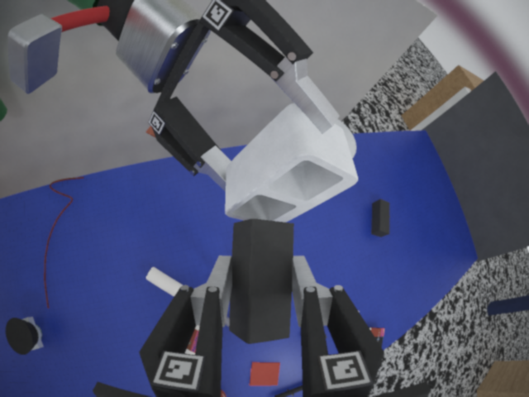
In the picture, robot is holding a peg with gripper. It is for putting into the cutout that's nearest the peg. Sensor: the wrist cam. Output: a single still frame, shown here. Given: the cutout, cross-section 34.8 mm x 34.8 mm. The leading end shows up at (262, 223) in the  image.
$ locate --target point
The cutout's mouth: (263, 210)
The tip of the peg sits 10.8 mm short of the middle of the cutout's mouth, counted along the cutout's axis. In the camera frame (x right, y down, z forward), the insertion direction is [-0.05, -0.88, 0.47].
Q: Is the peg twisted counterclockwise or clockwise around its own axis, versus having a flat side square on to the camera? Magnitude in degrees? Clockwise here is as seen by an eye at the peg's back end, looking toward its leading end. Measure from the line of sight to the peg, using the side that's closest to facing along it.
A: 29° clockwise
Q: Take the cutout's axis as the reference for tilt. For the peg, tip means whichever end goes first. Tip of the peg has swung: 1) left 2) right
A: 2
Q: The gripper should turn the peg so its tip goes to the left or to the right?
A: So the tip goes to the left.
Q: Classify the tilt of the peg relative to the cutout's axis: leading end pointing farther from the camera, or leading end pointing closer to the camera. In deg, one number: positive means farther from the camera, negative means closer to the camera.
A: -15
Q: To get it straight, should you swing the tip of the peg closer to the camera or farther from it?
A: farther
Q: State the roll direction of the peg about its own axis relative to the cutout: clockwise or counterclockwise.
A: counterclockwise
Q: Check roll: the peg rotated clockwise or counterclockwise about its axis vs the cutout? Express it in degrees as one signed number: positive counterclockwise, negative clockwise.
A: 7
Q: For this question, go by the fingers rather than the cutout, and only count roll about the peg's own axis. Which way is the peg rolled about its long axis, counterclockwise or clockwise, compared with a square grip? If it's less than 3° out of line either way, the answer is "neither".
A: clockwise
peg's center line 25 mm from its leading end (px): (261, 260)
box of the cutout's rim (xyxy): [230, 193, 298, 223]
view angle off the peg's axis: 83°
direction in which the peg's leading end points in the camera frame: [0.04, -0.97, 0.22]
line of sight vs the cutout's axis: 64°
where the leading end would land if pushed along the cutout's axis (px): (262, 209)
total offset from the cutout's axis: 2.4 mm
